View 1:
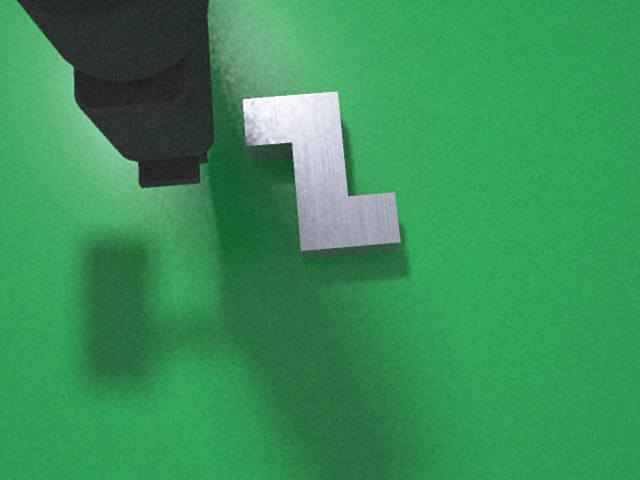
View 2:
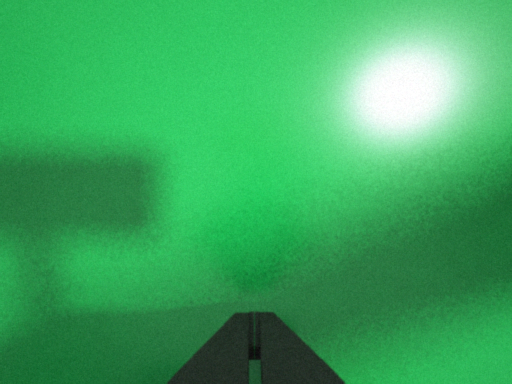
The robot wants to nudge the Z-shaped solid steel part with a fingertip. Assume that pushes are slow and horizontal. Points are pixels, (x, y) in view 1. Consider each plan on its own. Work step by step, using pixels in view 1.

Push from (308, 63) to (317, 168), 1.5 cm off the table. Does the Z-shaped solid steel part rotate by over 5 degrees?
Center of mass: (319, 176)
Looking along the push, its line passes 0.1 cm right of the center of mass.
That leaves almost no lever to turn it.
Answer: No.

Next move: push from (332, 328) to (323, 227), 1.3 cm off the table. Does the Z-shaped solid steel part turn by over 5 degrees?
Center of mass: (319, 176)
The line of the push goes through the center of mass.
That leaves almost no lever to turn it.
Answer: No.

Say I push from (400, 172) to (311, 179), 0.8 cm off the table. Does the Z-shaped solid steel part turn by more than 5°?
Center of mass: (319, 176)
The line of the push goes through the center of mass.
That leaves almost no lever to turn it.
Answer: No

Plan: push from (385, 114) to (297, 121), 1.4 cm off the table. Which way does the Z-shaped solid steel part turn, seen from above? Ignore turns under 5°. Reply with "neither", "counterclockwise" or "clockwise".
Center of mass: (319, 176)
Looking along the push, its line passes 3.1 cm right of the center of mass.
Pushing on the right turns it counterclockwise.
Answer: counterclockwise

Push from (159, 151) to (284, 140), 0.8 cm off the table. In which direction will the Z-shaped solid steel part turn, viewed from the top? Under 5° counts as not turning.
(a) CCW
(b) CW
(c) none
Center of mass: (319, 176)
Looking along the push, its line passes 2.3 cm left of the center of mass.
Pushing on the left turns it clockwise.
Answer: b

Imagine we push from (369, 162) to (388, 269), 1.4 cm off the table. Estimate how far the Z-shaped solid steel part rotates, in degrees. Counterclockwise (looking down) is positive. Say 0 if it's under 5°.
Center of mass: (319, 176)
Looking along the push, its line passes 2.6 cm left of the center of mass.
Pushing on the left turns it clockwise.
Answer: -33

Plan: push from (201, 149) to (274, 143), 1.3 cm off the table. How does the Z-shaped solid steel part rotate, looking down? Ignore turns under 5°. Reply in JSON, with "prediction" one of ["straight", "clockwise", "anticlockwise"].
Center of mass: (319, 176)
Looking along the push, its line passes 2.0 cm left of the center of mass.
Pushing on the left turns it clockwise.
Answer: {"prediction": "clockwise"}

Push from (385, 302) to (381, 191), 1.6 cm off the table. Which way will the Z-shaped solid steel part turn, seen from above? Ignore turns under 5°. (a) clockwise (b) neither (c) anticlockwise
Center of mass: (319, 176)
Looking along the push, its line passes 3.1 cm right of the center of mass.
Pushing on the right turns it counterclockwise.
Answer: c
